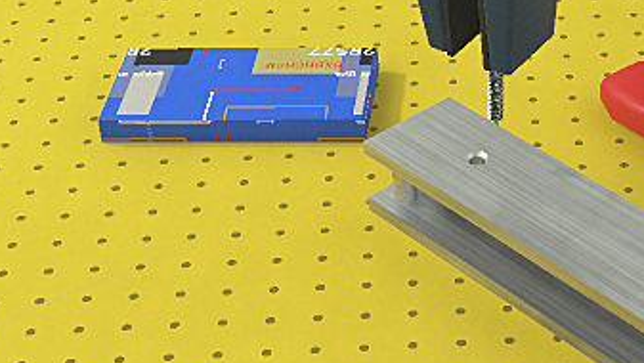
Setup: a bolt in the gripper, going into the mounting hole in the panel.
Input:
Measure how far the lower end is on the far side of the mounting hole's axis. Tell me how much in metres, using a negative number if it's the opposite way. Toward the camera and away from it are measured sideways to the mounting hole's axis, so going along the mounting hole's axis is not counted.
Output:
-0.003
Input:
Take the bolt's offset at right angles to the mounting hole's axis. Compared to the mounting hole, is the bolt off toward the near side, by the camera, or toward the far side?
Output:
Toward the near side, 3 mm.
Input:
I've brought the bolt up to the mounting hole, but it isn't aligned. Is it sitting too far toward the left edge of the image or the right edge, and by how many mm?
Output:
The right edge, 4 mm
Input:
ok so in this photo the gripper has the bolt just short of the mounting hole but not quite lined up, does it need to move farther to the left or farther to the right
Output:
farther to the left
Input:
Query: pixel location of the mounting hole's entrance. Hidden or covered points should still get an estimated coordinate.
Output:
[477, 158]
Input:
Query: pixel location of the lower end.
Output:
[495, 119]
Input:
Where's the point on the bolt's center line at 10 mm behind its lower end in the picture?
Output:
[496, 72]
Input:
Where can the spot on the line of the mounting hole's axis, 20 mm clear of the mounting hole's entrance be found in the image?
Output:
[473, 72]
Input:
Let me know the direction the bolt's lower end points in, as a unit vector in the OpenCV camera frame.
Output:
[-0.02, 0.92, 0.40]
